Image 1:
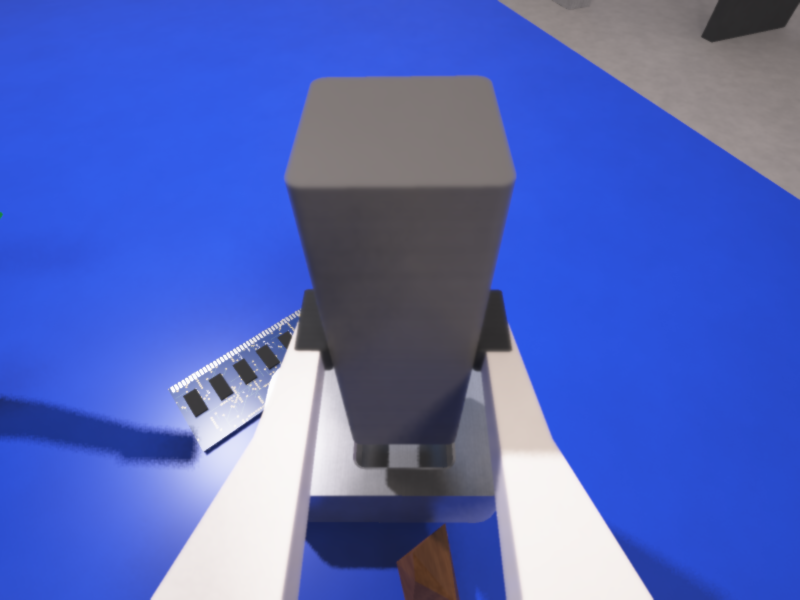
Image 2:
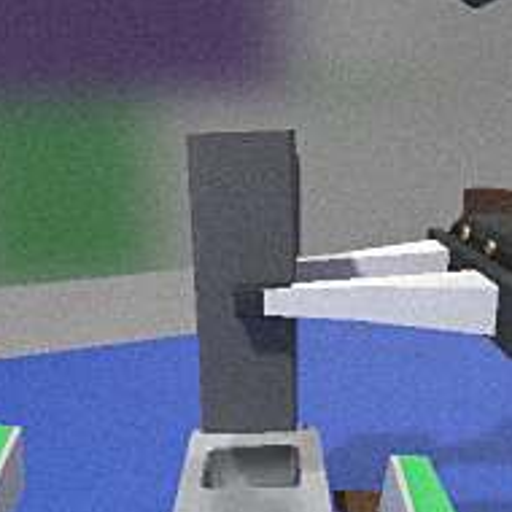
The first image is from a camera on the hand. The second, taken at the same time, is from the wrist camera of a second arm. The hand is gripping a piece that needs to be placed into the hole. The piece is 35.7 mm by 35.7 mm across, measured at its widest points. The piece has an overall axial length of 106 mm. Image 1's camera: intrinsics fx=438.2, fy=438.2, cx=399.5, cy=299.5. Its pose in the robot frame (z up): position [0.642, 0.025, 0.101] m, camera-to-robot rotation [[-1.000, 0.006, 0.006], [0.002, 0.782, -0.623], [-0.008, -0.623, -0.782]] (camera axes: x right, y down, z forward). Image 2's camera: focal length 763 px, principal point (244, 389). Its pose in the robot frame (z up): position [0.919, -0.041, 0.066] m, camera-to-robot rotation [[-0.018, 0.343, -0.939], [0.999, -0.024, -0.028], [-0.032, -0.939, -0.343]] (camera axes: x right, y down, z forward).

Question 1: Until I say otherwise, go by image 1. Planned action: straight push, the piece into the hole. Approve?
Yes. It's lined up and straight, so slide it straight in.
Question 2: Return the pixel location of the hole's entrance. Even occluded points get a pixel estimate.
(404, 419)
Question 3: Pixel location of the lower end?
(404, 396)
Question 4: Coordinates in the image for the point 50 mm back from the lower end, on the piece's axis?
(403, 313)
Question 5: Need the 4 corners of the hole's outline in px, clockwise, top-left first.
(361, 378), (447, 378), (453, 466), (354, 466)
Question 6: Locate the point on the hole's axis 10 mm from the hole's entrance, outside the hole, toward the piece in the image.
(404, 409)
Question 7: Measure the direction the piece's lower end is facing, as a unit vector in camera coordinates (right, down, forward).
[0.01, 0.62, 0.78]
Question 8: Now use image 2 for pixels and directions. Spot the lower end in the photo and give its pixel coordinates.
(251, 415)
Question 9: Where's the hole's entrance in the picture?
(251, 465)
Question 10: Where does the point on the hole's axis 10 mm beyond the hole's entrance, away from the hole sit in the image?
(251, 442)
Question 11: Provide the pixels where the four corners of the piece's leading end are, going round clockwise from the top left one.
(208, 399), (295, 397), (298, 432), (201, 434)
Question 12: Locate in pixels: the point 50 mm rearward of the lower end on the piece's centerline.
(247, 289)
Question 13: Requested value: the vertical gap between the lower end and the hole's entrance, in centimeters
2.18 cm
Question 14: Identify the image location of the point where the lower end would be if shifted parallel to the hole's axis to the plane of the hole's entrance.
(252, 465)
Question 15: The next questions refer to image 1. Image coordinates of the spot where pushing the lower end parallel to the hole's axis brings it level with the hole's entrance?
(404, 420)
